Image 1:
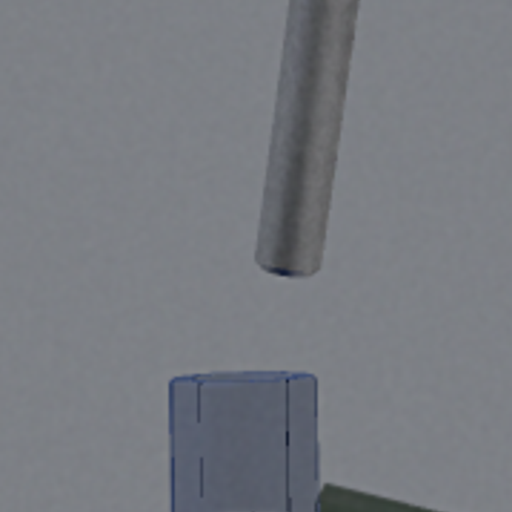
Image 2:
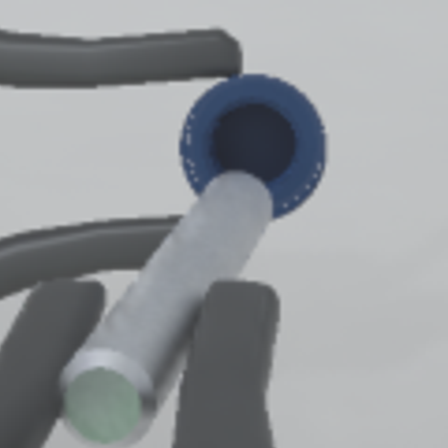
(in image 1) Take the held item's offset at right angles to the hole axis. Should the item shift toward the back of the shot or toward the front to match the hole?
Toward the back

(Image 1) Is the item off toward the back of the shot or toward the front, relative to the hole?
Toward the front

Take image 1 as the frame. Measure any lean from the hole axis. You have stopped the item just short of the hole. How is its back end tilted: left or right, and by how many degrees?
Right, 9°

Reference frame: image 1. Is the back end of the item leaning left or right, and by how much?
Right, 9°

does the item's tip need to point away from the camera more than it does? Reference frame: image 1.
no

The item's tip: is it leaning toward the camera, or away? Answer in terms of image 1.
away

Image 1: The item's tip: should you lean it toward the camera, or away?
toward

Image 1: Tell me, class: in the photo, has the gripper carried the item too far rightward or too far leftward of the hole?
It has carried it too far rightward.
